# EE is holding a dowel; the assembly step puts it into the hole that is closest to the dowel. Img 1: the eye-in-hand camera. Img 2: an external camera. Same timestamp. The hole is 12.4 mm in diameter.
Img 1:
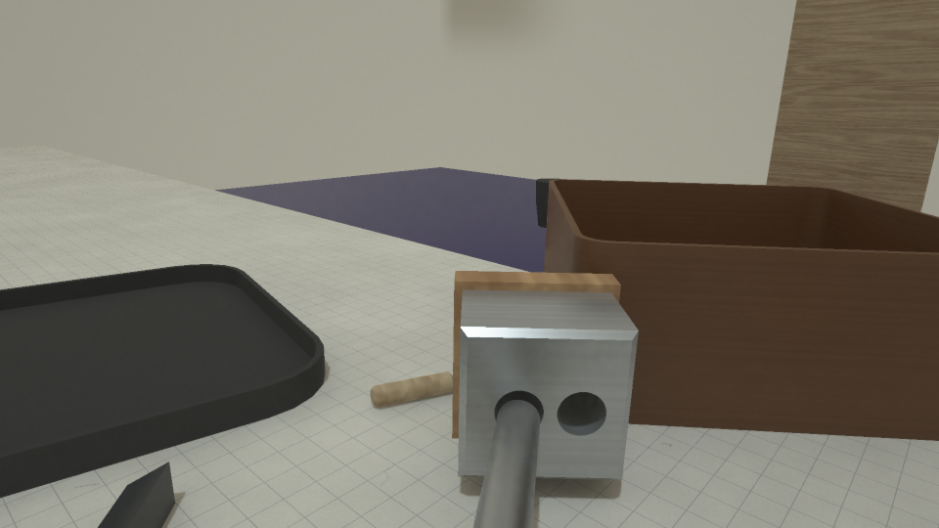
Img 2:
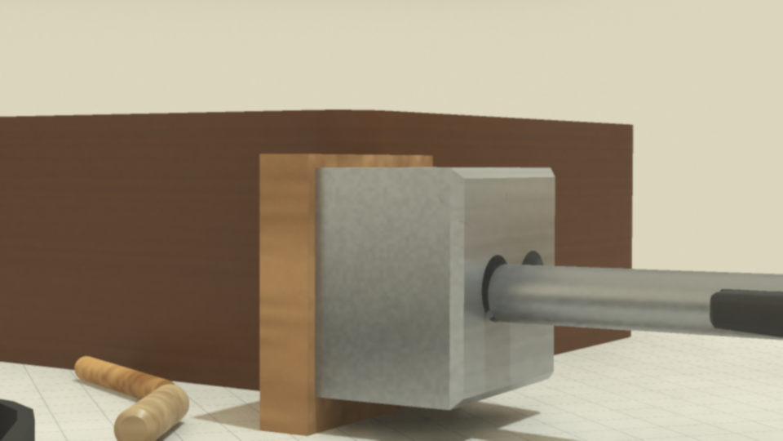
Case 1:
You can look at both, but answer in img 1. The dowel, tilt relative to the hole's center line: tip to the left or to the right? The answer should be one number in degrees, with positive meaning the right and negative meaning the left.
8
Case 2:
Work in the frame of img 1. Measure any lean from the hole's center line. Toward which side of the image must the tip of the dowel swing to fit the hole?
Left
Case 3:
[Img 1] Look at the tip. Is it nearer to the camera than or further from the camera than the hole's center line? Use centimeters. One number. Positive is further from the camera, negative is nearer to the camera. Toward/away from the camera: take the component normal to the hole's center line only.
0.08
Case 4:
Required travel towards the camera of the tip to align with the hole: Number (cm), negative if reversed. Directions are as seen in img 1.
0.08
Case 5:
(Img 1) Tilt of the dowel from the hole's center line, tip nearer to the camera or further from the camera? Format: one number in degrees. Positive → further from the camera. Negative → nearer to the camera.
2
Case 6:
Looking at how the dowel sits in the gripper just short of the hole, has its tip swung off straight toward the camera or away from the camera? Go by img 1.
Its tip has swung 2° away from the camera.
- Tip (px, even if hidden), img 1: (519, 417)
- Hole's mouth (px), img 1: (518, 412)
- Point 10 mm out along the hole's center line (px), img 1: (522, 435)
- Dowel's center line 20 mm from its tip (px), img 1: (512, 464)
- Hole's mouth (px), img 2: (496, 288)
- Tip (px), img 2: (500, 293)
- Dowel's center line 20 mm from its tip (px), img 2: (595, 297)
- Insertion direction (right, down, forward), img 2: [-0.87, -0.02, 0.50]
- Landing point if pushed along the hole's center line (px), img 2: (496, 292)
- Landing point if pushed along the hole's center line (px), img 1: (518, 415)
